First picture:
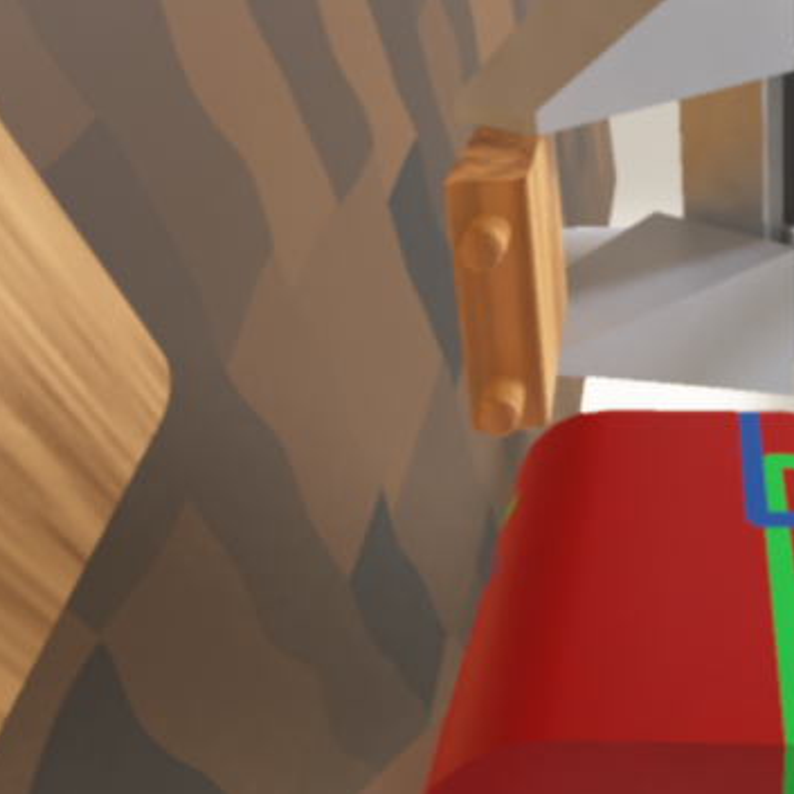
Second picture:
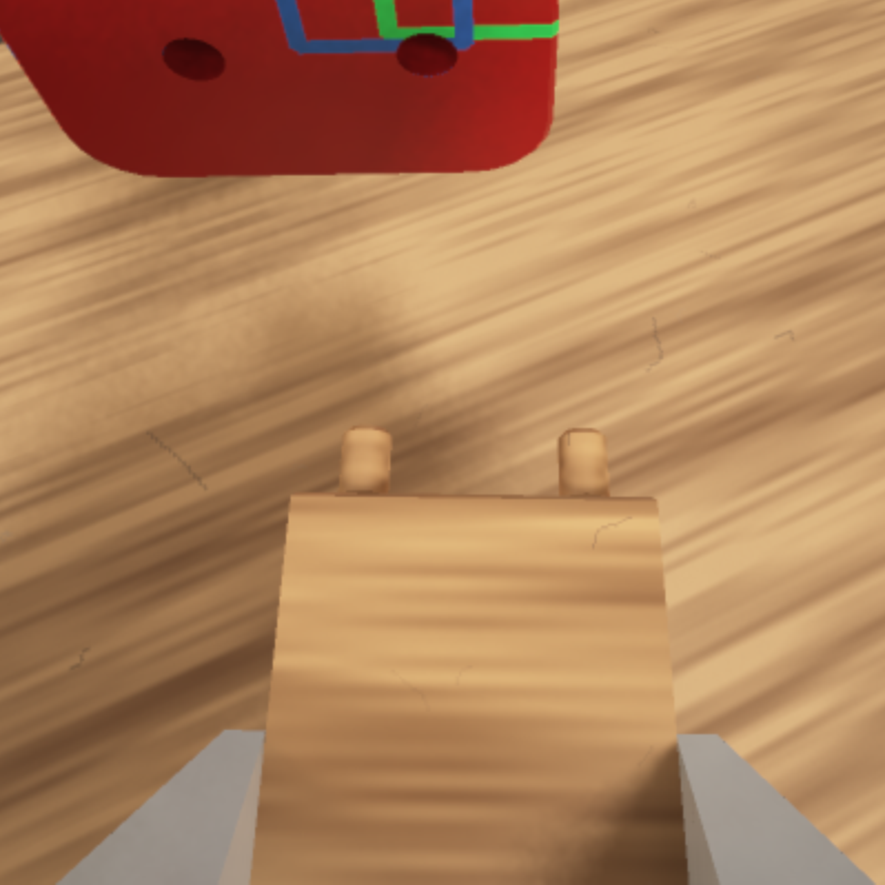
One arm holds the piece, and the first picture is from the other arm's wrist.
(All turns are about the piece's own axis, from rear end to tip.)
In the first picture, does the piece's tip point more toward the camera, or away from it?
toward
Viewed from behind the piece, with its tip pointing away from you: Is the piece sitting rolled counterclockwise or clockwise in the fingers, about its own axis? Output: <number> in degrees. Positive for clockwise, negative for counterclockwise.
0.0
